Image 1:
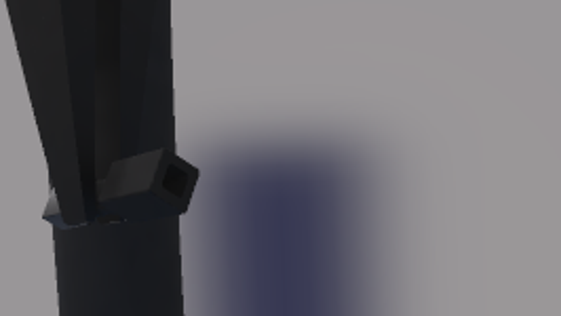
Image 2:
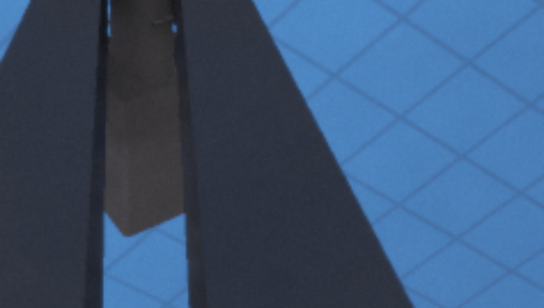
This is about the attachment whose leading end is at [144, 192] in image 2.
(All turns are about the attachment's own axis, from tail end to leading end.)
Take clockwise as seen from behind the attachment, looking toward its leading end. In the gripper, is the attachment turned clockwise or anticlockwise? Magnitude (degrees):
29 degrees anticlockwise
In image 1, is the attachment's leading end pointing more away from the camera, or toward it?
toward
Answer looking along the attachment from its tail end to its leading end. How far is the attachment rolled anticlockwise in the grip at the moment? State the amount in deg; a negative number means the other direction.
+29
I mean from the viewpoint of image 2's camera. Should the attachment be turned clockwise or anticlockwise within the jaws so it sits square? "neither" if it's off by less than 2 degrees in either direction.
clockwise
